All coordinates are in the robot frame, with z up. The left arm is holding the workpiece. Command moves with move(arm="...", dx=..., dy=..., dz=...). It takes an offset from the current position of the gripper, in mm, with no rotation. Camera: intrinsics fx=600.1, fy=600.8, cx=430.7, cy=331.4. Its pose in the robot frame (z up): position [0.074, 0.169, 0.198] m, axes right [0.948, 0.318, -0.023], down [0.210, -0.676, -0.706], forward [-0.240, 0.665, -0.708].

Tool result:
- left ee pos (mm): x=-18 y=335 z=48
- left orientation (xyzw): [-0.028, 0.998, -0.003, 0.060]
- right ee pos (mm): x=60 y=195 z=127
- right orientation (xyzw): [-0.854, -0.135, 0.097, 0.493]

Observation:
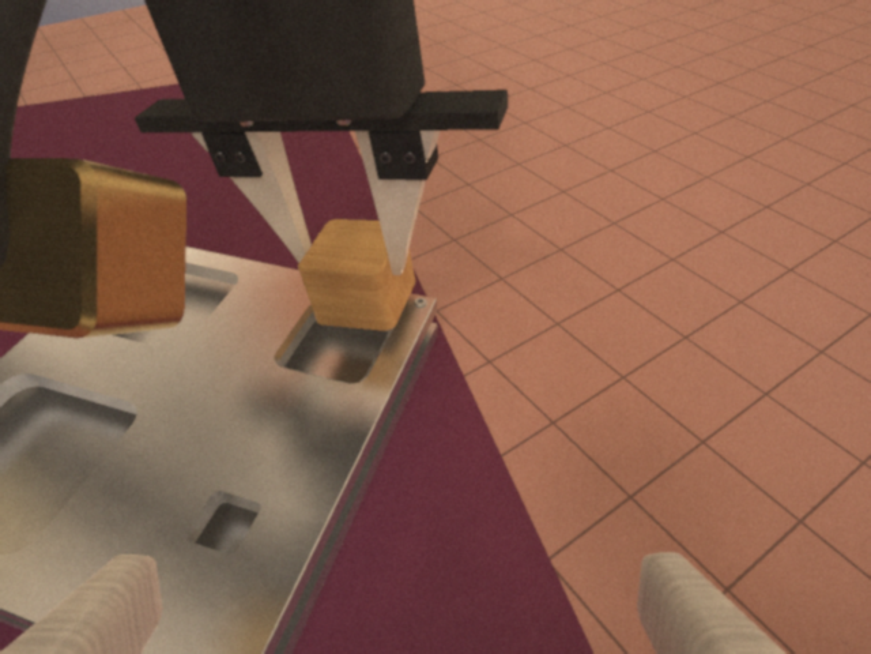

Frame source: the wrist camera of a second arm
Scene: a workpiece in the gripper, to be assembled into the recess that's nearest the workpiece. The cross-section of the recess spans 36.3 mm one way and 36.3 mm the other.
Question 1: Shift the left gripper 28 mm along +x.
move(arm="left", dx=28, dy=0, dz=0)
